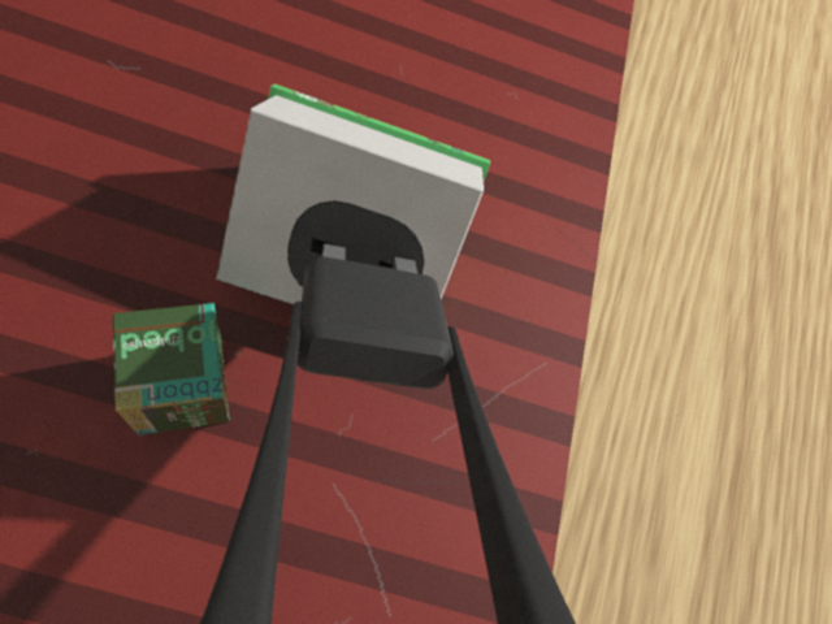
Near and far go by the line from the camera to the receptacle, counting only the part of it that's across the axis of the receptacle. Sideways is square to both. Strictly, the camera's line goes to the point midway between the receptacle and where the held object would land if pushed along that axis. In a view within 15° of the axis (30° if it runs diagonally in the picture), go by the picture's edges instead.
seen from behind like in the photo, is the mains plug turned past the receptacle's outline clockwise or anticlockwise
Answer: anticlockwise

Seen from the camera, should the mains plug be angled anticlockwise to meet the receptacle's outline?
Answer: No

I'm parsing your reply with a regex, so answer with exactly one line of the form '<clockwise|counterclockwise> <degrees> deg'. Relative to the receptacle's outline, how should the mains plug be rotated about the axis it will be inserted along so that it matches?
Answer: clockwise 4 deg

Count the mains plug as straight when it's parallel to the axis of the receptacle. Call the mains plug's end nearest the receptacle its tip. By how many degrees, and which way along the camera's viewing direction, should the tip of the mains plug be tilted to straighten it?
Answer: 3° away from the camera

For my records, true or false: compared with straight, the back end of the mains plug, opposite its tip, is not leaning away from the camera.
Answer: False

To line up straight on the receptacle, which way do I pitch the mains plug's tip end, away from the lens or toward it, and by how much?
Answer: Away from the lens, 3°

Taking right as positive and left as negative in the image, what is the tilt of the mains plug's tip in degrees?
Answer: -11°

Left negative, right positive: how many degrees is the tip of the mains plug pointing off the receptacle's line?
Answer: -11°

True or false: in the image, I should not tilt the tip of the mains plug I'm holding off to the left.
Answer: True

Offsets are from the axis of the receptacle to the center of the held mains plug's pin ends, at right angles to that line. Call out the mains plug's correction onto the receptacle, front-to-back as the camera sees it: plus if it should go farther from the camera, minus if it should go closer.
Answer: +4.2 mm

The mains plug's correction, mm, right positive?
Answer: -3.7 mm

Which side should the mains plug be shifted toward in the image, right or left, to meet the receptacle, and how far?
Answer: Left, 3.7 mm
